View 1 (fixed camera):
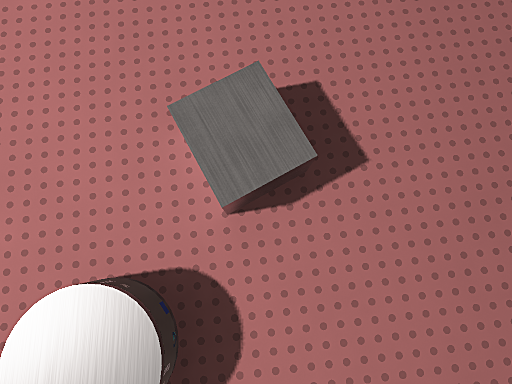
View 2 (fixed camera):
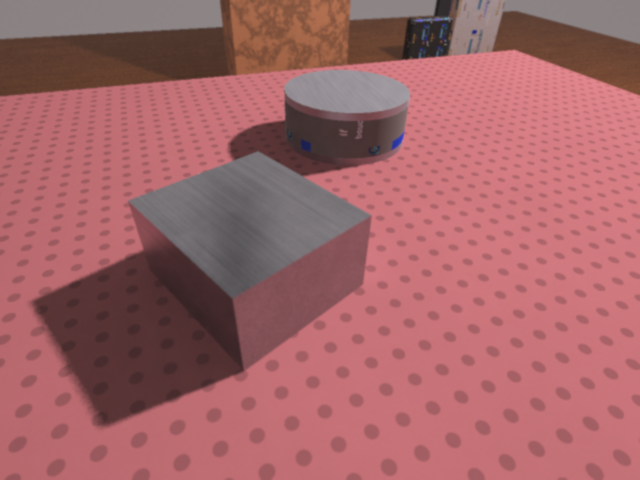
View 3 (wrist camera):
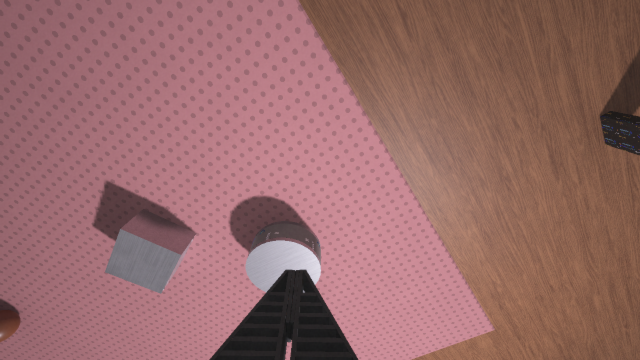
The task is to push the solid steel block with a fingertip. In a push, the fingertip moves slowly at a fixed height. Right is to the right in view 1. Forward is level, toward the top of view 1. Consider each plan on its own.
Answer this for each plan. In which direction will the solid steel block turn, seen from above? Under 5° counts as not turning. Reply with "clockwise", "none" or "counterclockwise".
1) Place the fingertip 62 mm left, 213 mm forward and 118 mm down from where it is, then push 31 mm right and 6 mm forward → clockwise
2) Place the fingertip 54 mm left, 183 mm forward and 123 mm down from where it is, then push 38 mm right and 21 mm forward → none
